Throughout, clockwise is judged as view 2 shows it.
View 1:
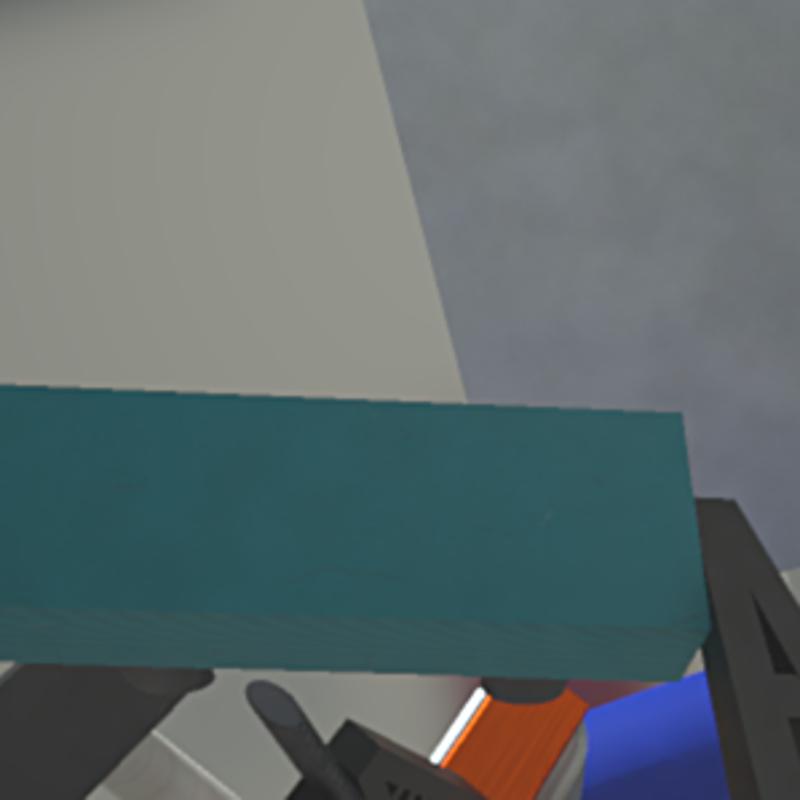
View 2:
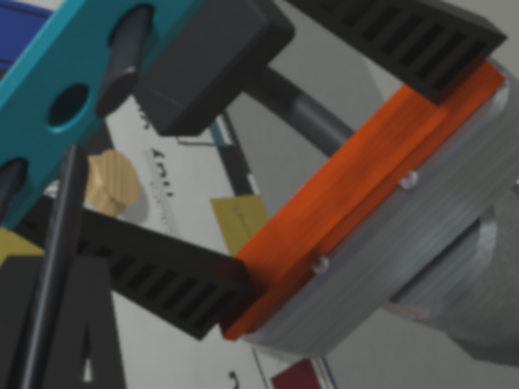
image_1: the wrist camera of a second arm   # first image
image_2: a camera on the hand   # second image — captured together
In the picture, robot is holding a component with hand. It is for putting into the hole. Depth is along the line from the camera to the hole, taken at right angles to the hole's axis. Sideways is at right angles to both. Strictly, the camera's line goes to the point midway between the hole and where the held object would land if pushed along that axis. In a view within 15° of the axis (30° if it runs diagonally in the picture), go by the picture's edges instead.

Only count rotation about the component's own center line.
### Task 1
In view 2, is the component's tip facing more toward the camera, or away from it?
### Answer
away
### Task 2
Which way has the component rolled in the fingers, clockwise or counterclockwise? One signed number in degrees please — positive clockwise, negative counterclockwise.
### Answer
0
